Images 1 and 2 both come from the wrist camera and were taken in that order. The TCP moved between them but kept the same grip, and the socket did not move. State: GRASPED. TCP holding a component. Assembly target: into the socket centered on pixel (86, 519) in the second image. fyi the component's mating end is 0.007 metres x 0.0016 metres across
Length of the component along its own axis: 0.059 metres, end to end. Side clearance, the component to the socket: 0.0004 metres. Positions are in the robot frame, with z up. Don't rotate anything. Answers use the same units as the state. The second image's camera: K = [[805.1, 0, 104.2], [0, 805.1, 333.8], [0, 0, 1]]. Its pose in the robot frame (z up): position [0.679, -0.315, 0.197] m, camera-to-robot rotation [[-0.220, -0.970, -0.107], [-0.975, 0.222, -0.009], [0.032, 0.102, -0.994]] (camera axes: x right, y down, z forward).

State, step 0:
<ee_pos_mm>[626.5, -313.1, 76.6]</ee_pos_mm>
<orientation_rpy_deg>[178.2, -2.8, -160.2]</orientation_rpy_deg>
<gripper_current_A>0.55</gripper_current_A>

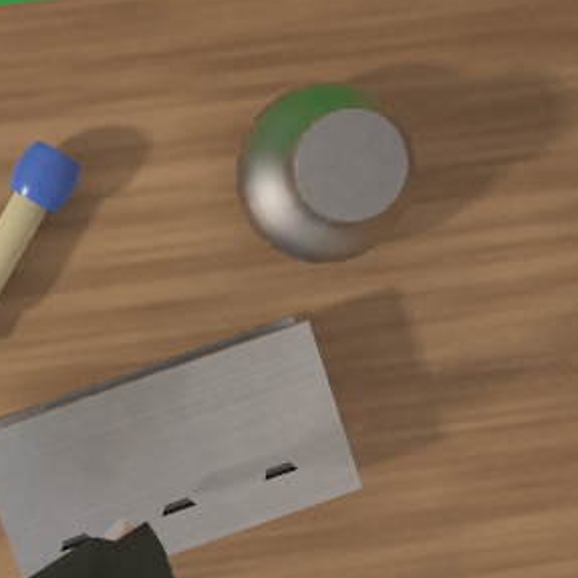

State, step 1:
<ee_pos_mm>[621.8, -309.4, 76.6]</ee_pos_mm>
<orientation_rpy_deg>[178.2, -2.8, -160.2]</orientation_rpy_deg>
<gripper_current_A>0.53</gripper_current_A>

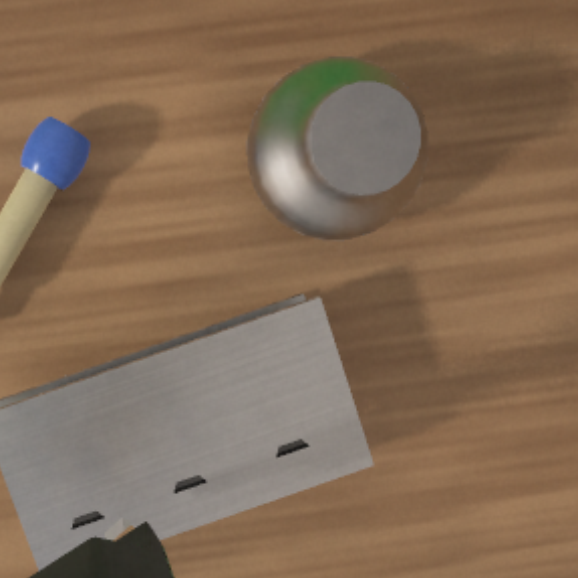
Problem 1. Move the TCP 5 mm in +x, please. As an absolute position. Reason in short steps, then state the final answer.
Now at [621.8, -309.4, 76.6]
Move by [5.0, 0.0, 0.0]
x: 621.8 + 5.0 = 626.8
y: -309.4 + 0.0 = -309.4
z: 76.6 + 0.0 = 76.6
=> [626.8, -309.4, 76.6]

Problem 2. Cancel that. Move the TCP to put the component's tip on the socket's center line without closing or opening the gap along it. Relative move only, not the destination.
[-0.9, 6.3, 0.0]
